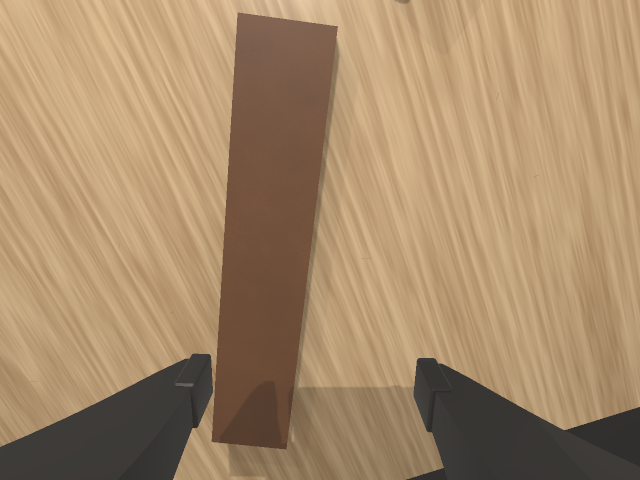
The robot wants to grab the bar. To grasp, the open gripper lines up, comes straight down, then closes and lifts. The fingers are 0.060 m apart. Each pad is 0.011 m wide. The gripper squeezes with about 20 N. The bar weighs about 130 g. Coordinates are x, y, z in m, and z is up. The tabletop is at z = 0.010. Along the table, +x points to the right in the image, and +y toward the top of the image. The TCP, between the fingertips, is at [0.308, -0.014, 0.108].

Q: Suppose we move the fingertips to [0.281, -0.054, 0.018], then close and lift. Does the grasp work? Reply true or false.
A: true

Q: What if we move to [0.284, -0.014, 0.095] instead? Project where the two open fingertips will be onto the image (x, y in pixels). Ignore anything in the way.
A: [150, 349] and [331, 352]

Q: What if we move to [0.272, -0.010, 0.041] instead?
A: [175, 280] and [301, 282]

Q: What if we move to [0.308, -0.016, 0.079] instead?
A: [235, 331] and [394, 334]

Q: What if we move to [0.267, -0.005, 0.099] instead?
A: [88, 329] and [278, 333]

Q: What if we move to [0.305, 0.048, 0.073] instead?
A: [218, 154] and [391, 159]

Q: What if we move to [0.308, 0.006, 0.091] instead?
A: [222, 288] and [405, 292]

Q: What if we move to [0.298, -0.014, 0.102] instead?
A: [186, 361] and [378, 365]

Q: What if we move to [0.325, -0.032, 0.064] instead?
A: [284, 346] and [424, 349]
